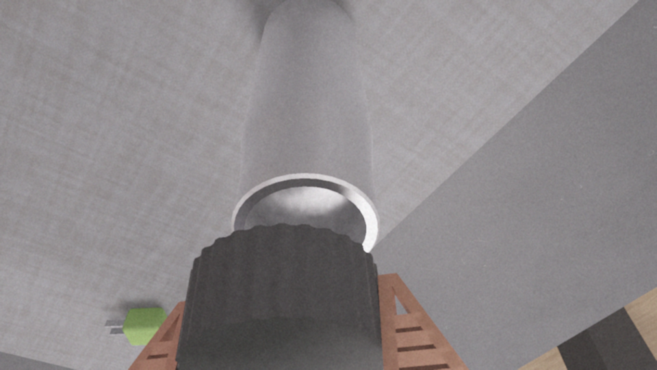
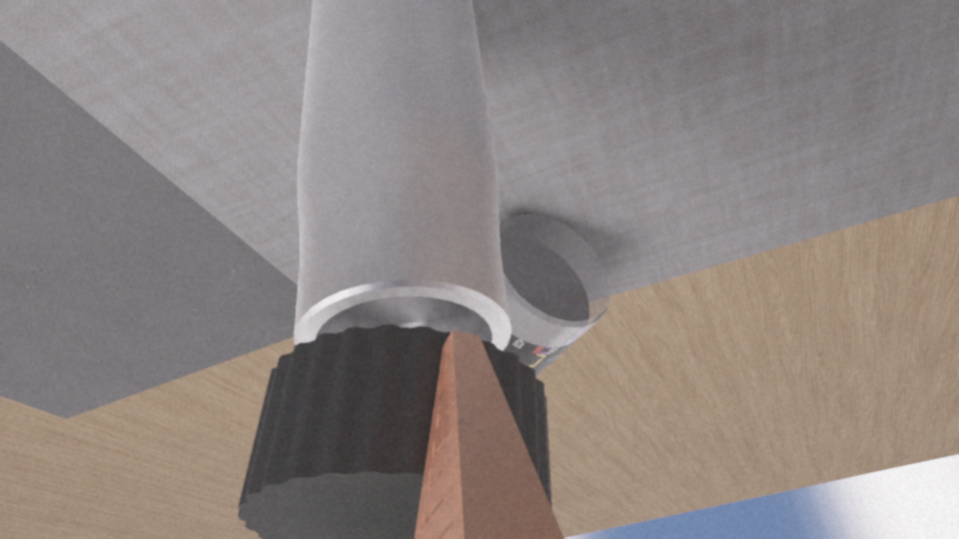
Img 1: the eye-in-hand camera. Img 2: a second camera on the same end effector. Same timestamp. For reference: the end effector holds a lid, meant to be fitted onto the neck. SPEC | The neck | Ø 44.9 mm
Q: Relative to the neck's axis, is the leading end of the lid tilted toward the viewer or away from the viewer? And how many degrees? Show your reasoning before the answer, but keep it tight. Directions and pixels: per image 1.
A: Leading end at [285, 279]
20 mm back along its center line: [284, 349]
If it were straight, that would be at [281, 345]
The difference has a component of 4.8 px away from the viewer
At about 2.1 px/mm, that's 4.8 / 2.1 = 2.3 mm
Its back end leans asin(2.3 / 20) = 7° that way, so its leading end points toward the viewer
Answer: Toward, 7 degrees
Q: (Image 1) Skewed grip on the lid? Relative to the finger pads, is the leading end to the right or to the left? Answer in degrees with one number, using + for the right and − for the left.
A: -4
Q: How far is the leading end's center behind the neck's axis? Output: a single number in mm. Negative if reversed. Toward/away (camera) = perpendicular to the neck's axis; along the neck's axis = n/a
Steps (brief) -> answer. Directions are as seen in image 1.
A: Image 1: leading end at [285, 279], neck at [306, 232]
Image 2: leading end at [409, 398], neck at [405, 344]
Let g be the gap along the axis, d the offset away from image 1's camera, and s the offset to the right in image 1
s ≈ -5.4 mm
In image 1 it looks 13.0 mm out along the axis: 0.73 g + 0.68 d + 0.02 s = 13.0
In image 2 it looks 10.2 mm out along the axis: 0.87 g - 0.27 d + 0.41 s = 10.2
Solving: g = 15.2 mm, d = 3.0 mm
Answer: 3.0
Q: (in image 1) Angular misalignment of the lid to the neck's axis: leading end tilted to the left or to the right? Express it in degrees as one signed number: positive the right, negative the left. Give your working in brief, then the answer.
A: Leading end at [285, 279]
20 mm back along its center line: [284, 349]
If it were straight, that would be at [281, 345]
The difference has a component of 3.1 px to the right
At about 4.05 px/mm, that's 3.1 / 4.05 = 0.8 mm
Its back end leans asin(0.8 / 20) = 2° that way, so its leading end points to the left
Answer: -2
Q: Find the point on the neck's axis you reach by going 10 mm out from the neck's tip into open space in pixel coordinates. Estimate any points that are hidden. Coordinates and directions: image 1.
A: [305, 258]
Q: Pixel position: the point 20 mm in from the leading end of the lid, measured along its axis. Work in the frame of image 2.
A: [399, 506]
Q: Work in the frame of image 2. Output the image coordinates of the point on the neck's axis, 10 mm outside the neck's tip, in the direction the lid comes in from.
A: [406, 388]
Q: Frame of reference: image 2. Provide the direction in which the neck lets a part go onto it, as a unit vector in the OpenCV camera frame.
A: [-0.10, -0.81, 0.58]
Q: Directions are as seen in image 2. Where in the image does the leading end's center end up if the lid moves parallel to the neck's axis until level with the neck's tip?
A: [407, 329]
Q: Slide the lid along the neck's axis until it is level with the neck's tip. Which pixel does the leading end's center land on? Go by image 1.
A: [288, 239]
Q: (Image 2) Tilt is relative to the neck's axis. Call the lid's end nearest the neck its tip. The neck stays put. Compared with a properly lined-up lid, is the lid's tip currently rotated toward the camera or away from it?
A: The tip is rotated 2° away from the camera.
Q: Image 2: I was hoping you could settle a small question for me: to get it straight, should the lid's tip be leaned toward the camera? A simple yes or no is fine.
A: Yes
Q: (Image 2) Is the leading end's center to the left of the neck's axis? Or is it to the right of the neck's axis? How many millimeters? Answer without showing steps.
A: Right, 0.5 mm
